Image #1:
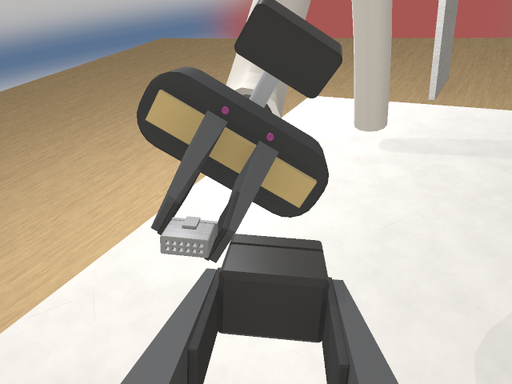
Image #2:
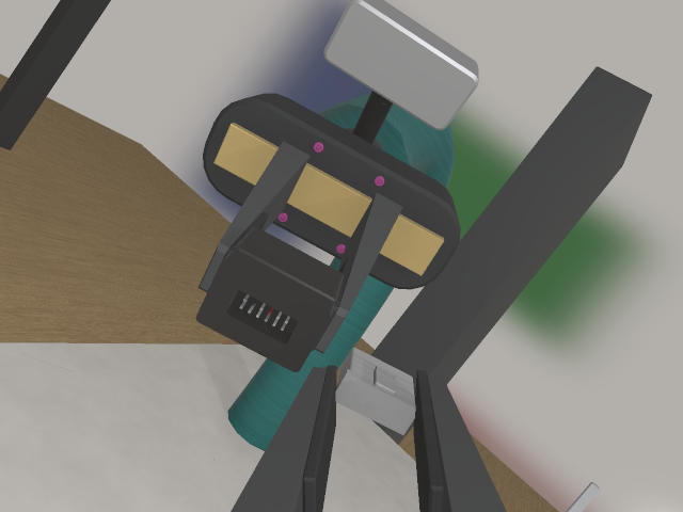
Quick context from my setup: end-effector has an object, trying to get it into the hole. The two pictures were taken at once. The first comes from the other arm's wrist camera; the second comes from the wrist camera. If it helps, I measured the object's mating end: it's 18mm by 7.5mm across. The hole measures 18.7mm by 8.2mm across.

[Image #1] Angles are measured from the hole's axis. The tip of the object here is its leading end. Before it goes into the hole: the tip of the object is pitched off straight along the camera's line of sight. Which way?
Away from the lens
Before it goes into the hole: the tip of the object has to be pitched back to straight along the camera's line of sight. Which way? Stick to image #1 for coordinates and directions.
Toward the lens
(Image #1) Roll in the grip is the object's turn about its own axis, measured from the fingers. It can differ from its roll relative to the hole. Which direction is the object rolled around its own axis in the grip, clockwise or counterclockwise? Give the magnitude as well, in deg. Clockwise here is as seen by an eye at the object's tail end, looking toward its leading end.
26° clockwise
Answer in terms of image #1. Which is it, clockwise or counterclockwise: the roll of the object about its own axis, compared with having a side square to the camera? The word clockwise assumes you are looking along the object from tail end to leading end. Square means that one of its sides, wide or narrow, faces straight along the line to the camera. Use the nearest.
Clockwise
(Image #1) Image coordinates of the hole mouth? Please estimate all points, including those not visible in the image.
(274, 264)
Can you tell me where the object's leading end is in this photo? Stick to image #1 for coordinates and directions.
(184, 247)
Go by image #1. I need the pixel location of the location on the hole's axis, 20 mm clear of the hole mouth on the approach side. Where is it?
(276, 242)
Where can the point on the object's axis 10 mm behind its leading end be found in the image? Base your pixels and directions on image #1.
(190, 234)
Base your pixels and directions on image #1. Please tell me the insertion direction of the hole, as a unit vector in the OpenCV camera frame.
[-0.08, 0.28, -0.96]
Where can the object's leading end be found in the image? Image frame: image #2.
(376, 372)
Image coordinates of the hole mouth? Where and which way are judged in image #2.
(262, 317)
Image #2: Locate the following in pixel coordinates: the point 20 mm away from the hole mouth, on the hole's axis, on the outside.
(239, 356)
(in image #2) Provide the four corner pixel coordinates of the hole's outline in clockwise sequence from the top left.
(236, 288), (300, 322), (286, 345), (224, 312)
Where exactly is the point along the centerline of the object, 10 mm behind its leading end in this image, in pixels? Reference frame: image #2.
(376, 392)
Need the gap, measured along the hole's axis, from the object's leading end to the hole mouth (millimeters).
2.2
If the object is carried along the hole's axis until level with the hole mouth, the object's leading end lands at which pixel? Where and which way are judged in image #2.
(377, 368)
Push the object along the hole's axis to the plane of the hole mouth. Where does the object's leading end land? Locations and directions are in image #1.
(182, 249)
